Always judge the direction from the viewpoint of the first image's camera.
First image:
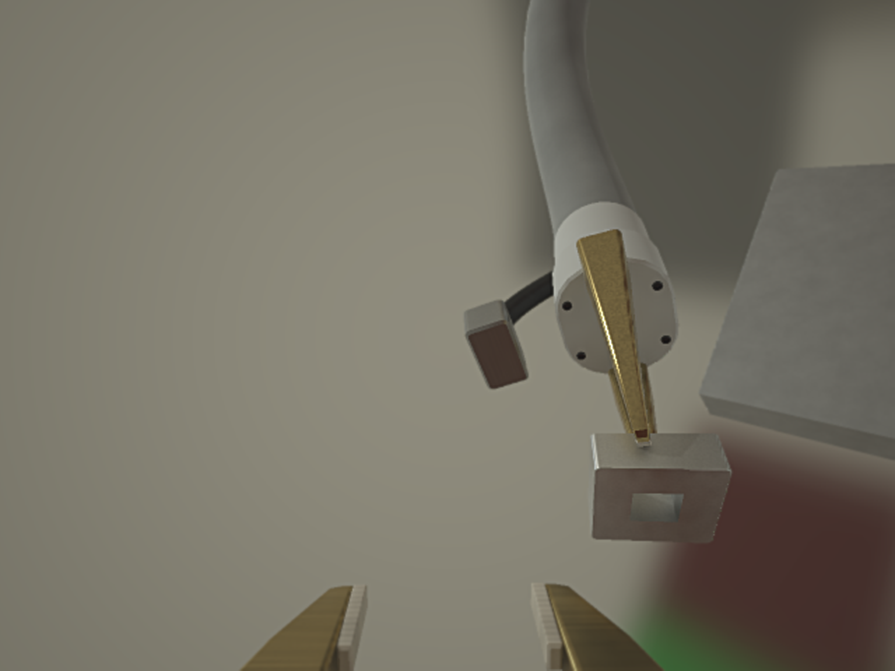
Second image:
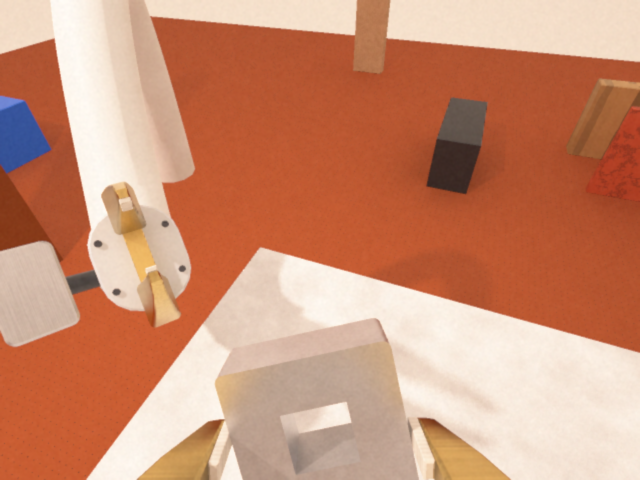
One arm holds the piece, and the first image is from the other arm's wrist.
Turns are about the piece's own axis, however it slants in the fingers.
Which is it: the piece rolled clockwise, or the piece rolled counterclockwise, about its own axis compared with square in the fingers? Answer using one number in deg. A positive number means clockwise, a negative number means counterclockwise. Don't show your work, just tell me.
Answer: 12.4

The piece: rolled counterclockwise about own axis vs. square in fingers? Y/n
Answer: no
